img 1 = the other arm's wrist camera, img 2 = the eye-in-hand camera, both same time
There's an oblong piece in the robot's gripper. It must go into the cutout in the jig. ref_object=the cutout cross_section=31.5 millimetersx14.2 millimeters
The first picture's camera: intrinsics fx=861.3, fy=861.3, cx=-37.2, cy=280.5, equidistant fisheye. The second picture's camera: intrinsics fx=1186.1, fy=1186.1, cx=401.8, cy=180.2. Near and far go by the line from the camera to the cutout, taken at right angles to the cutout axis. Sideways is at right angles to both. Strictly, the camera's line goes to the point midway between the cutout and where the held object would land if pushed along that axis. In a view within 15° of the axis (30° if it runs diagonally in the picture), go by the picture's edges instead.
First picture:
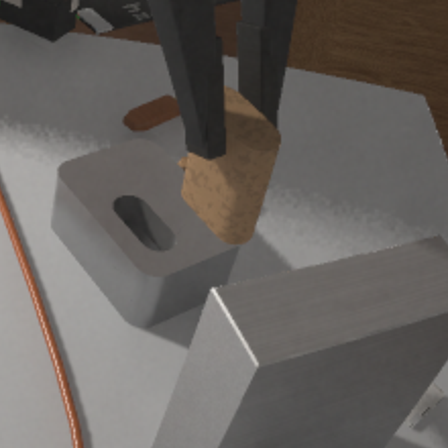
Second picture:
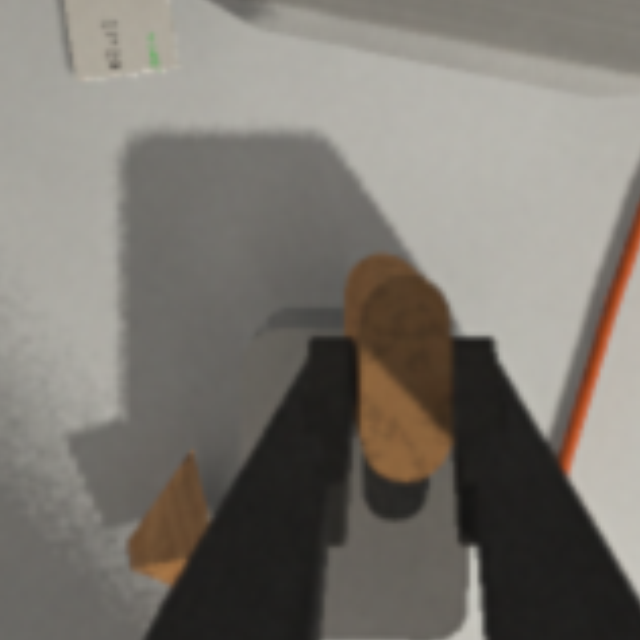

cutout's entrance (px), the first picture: (144,222)
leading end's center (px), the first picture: (217,211)
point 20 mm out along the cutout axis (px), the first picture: (153,182)
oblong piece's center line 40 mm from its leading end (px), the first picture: (238,122)
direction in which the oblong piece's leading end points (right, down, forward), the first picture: [0.05, 0.60, 0.80]
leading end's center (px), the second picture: (382,336)
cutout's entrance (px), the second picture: (395,448)
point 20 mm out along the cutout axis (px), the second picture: (394,477)
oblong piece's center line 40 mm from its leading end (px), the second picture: (405,375)
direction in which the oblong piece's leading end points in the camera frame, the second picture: [-0.10, -0.02, 0.99]
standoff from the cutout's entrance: 31.1 mm
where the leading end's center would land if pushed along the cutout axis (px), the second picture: (384,309)
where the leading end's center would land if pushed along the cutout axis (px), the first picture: (197,274)

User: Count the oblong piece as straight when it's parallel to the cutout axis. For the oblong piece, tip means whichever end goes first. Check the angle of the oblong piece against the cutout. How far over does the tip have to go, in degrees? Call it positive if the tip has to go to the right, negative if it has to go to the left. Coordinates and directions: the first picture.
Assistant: -2.5°

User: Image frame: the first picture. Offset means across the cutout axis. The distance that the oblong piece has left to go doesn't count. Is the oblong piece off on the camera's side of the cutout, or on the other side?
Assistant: the camera's side

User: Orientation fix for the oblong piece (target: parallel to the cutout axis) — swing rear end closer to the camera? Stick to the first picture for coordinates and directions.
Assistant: no

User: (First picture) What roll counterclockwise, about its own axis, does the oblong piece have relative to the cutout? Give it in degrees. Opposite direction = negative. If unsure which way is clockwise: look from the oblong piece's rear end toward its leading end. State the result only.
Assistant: 0.3
